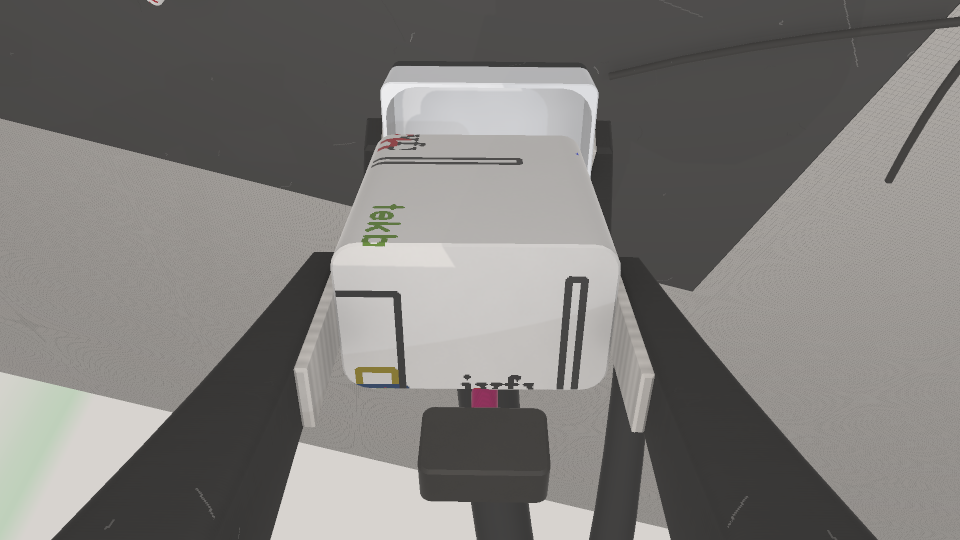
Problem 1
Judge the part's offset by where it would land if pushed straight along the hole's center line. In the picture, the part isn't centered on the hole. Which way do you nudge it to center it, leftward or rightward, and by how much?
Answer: Rightward, 3 mm

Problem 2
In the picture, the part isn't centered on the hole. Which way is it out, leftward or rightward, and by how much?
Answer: Leftward, 3 mm

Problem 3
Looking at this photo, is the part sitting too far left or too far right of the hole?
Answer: It's sitting too far left.
